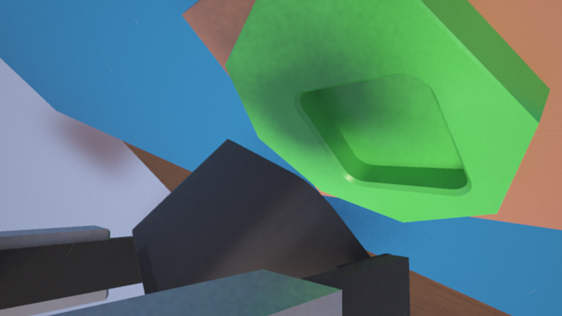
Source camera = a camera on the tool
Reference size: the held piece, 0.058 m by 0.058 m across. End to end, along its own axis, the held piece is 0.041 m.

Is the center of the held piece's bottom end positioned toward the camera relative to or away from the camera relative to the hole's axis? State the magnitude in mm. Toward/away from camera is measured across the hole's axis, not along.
Toward, 19.7 mm
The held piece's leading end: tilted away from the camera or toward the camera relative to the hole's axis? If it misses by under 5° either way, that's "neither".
Toward
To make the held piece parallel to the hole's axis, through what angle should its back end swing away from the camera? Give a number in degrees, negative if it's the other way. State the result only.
-12
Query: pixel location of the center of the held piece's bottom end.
(309, 217)
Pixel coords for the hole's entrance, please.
(375, 143)
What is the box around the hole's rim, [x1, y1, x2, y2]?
[290, 73, 471, 195]
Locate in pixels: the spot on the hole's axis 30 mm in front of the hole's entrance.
(342, 198)
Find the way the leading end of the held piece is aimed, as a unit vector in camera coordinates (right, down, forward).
[0.70, -0.70, 0.15]
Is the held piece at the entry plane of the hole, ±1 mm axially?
No
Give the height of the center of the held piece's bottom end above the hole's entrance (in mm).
50.6 mm
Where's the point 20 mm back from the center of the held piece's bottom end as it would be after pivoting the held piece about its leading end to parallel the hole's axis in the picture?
(275, 272)
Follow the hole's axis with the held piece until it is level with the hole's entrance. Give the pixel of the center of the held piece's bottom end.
(377, 108)
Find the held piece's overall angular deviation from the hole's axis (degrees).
16°
